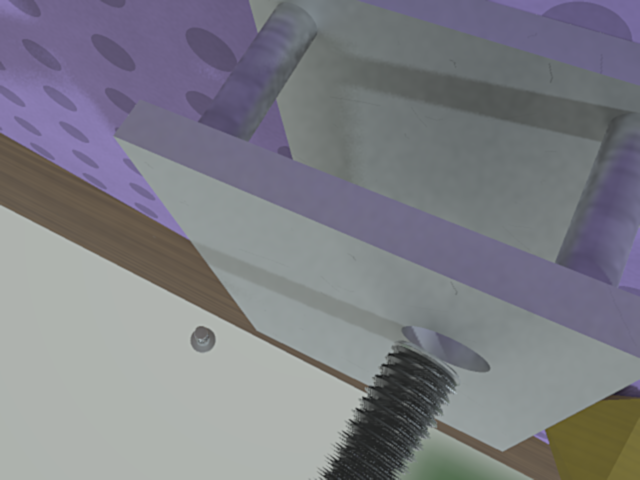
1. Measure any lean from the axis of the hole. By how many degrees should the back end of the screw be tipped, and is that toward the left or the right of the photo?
7°, toward the right.
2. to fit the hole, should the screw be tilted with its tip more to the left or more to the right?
left
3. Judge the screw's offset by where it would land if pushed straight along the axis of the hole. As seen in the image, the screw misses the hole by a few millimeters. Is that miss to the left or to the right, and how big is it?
To the left, 1.0 mm
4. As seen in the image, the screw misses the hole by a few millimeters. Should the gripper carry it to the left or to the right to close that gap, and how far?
To the right, 1.0 mm
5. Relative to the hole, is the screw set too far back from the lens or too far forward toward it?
Too far back from the lens, 1.4 mm.
